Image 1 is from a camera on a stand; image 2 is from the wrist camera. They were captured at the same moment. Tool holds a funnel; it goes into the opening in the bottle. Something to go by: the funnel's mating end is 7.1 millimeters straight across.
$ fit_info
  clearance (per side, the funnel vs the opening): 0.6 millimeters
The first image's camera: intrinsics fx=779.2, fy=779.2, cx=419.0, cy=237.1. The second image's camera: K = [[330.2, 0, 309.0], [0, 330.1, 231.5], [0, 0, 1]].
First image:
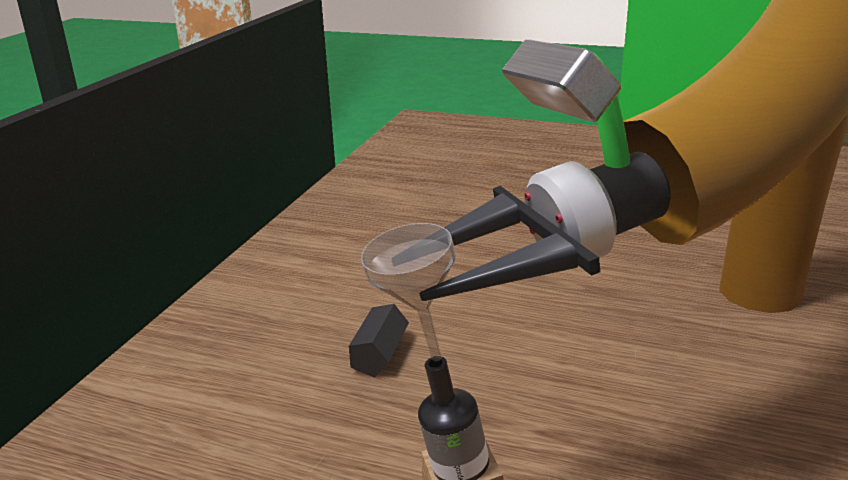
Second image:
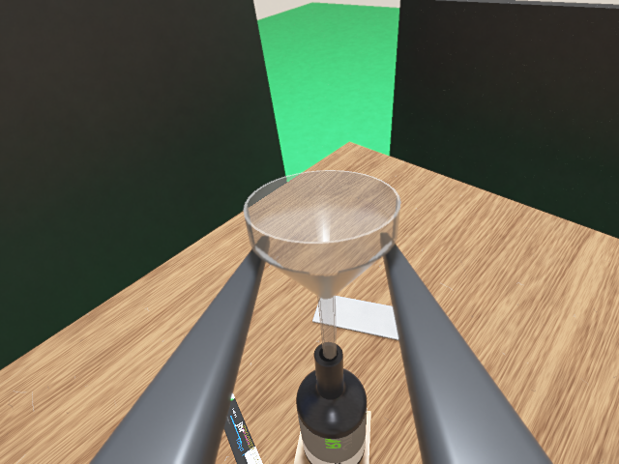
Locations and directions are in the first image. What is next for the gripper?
Shift the funnel 1.4 mm left and 1.1 mm toward the camera. Then slide it straight in.
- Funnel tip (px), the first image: (436, 357)
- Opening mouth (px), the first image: (435, 362)
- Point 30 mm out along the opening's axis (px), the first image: (424, 320)
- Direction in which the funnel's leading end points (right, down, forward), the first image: [0.22, 0.84, 0.49]
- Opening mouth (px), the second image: (328, 353)
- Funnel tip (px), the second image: (329, 353)
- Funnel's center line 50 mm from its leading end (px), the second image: (324, 261)
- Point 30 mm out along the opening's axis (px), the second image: (325, 305)
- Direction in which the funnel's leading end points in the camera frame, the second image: [0.07, 0.84, 0.53]
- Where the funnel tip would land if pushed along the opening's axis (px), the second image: (329, 356)
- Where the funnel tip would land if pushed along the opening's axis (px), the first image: (437, 361)
